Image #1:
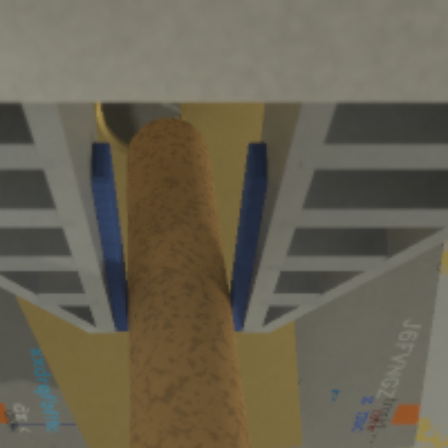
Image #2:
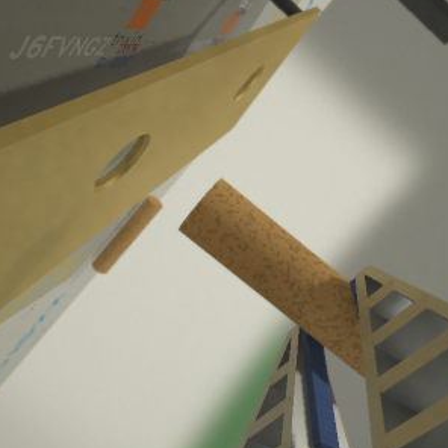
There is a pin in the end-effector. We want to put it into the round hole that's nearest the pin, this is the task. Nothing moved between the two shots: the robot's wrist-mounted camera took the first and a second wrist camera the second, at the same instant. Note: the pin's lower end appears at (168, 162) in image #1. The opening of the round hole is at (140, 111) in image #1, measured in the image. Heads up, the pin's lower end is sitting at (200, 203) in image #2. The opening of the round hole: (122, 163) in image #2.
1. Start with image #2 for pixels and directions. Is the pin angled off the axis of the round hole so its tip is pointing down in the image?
yes
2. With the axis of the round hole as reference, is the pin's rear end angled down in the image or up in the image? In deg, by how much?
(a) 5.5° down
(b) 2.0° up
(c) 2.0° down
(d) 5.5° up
b
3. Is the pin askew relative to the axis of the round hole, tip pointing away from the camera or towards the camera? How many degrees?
away, 0.2°
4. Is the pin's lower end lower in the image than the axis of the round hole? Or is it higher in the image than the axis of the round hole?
higher
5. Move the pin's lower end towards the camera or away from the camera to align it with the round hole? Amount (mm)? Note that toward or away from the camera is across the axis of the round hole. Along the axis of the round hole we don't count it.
away, 2.4 mm
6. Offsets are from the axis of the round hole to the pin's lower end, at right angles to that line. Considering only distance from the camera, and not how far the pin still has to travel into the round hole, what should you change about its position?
Move it farther from the camera
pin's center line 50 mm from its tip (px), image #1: (184, 375)
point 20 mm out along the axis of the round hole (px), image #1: (139, 170)
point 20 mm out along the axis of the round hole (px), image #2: (196, 227)
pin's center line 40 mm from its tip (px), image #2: (347, 322)
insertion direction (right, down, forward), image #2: [-0.75, -0.66, -0.08]
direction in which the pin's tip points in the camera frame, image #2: [-0.77, -0.63, -0.08]
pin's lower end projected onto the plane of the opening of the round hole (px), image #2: (134, 146)
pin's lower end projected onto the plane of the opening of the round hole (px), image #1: (167, 112)
